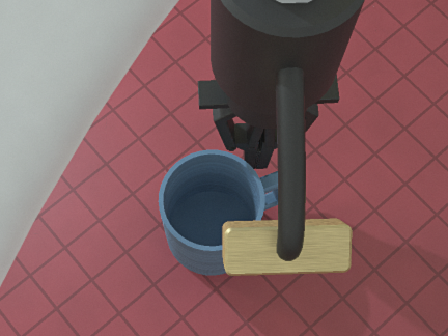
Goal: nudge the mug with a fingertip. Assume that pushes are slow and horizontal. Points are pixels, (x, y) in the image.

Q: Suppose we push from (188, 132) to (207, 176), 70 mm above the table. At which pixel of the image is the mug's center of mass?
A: (218, 216)

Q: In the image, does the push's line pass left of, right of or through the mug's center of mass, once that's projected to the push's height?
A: Through it

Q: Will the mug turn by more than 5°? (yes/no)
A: no
